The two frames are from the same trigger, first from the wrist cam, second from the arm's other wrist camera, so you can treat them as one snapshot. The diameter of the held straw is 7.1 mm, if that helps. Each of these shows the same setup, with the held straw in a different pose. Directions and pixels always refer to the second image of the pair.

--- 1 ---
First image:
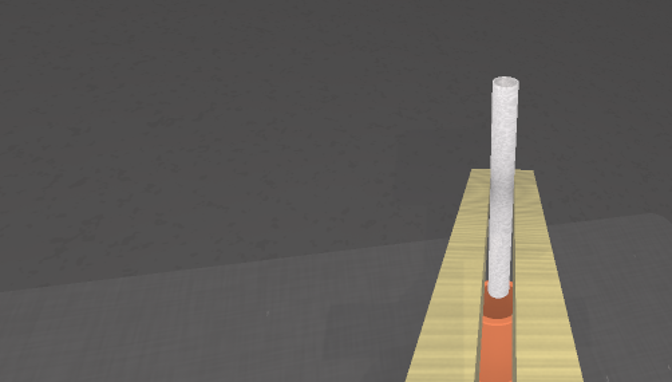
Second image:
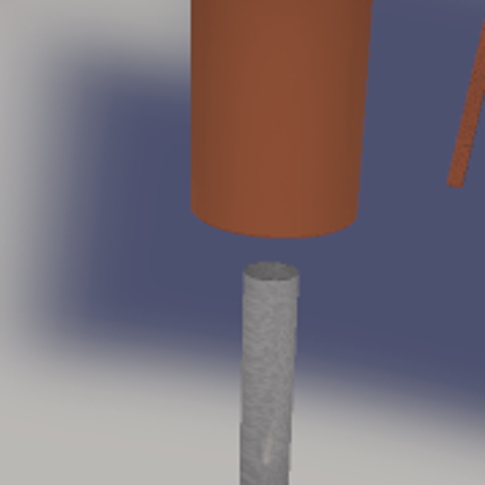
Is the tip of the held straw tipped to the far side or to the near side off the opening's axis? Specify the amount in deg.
0 deg

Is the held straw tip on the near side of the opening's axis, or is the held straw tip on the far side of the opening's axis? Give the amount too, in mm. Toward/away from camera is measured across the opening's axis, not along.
2.2 mm to the near side

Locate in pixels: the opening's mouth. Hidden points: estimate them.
(274, 211)

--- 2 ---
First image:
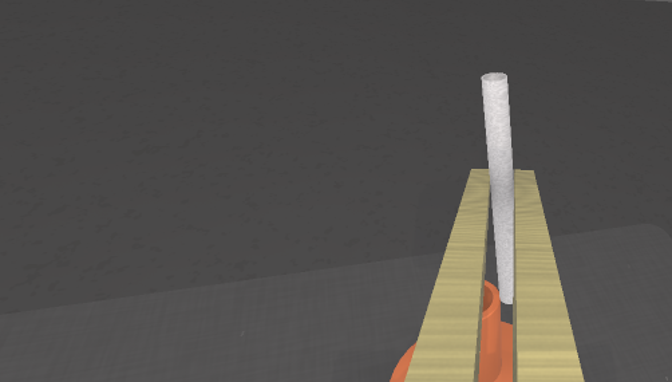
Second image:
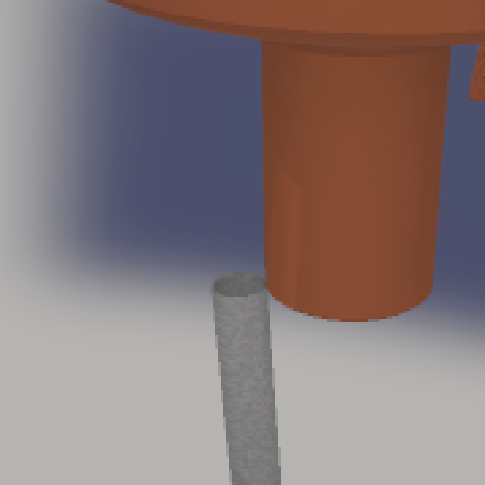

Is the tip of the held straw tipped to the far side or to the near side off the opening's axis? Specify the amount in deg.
0 deg

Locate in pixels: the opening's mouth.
(349, 283)

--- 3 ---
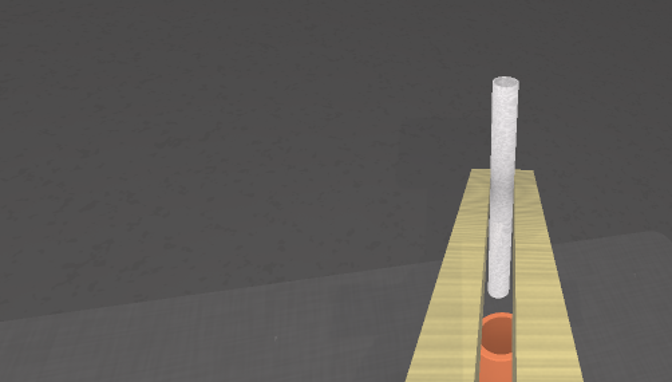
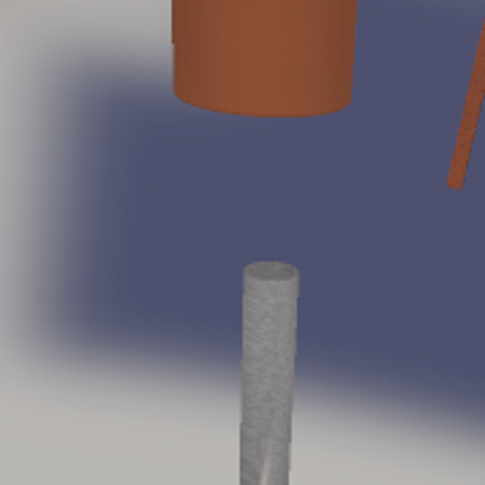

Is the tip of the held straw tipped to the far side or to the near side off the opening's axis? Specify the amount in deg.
0 deg

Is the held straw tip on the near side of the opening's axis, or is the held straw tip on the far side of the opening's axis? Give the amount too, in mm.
0.2 mm to the far side

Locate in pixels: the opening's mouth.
(262, 97)

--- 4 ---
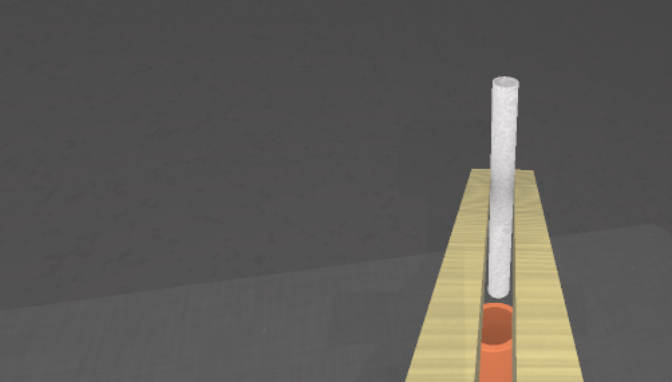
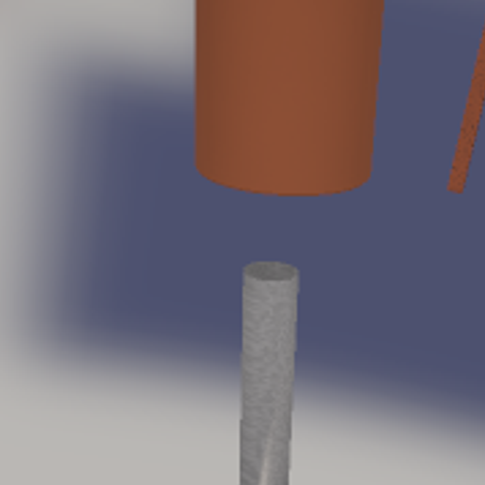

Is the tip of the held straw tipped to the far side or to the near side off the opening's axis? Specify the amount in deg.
0 deg

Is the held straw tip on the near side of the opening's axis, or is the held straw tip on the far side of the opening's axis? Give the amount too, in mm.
2.9 mm to the far side

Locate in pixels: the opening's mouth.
(283, 171)

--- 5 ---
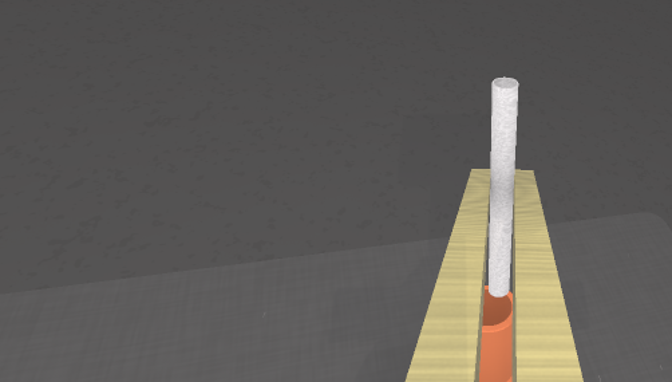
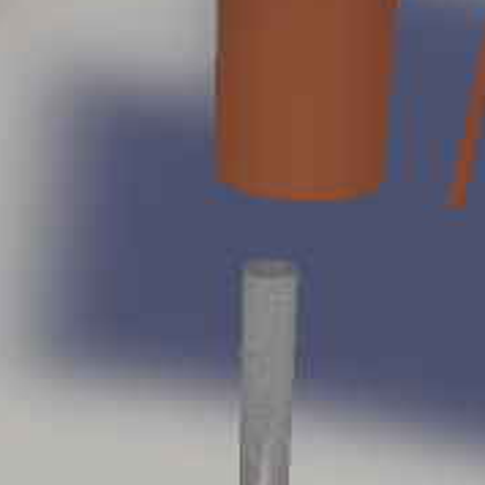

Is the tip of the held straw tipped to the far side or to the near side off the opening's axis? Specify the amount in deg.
0 deg

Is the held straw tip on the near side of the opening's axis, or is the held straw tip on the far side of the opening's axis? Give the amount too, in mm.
2.3 mm to the near side

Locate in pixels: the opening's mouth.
(299, 179)
